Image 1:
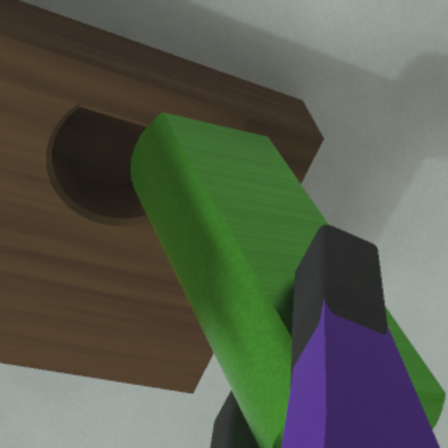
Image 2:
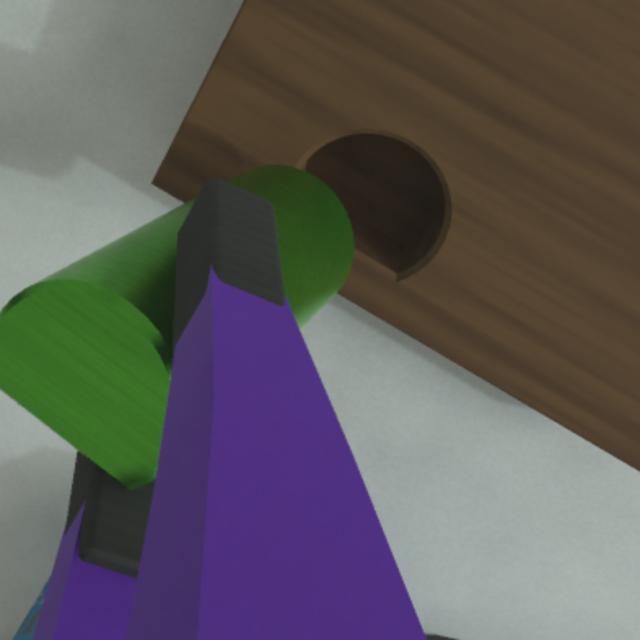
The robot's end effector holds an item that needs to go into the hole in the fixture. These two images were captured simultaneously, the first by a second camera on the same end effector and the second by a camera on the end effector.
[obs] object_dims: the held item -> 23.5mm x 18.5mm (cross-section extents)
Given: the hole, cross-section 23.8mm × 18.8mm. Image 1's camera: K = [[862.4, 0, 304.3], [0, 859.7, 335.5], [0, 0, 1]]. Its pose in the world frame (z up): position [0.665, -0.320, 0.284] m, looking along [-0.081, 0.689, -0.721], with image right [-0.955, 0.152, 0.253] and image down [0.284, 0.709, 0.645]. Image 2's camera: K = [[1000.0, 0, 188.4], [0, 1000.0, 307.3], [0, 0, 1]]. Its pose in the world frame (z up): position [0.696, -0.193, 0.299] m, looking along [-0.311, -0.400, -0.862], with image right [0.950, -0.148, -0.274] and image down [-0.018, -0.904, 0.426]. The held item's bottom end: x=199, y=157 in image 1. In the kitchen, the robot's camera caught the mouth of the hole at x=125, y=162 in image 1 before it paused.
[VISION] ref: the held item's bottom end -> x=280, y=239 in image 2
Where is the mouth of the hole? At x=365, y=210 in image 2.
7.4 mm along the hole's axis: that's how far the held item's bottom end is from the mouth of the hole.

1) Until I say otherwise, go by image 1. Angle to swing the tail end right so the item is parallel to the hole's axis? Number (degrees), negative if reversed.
-8

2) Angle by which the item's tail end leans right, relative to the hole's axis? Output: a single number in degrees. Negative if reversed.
8

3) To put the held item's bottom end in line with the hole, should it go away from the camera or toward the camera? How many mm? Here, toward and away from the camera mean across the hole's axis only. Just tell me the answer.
away, 1.9 mm

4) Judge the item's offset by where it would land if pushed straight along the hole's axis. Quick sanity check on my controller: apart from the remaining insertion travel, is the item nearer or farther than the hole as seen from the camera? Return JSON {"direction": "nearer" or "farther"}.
{"direction": "nearer"}

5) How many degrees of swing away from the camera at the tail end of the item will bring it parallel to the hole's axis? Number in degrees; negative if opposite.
-7
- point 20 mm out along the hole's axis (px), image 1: x=139, y=227
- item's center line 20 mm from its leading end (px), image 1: x=243, y=231
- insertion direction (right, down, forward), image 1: [-0.25, -0.65, 0.72]
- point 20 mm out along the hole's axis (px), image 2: x=348, y=260
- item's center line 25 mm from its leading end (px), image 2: x=216, y=288
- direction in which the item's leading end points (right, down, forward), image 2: [0.42, -0.31, 0.85]
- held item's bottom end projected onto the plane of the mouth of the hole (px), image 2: x=289, y=222
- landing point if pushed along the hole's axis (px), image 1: x=192, y=135
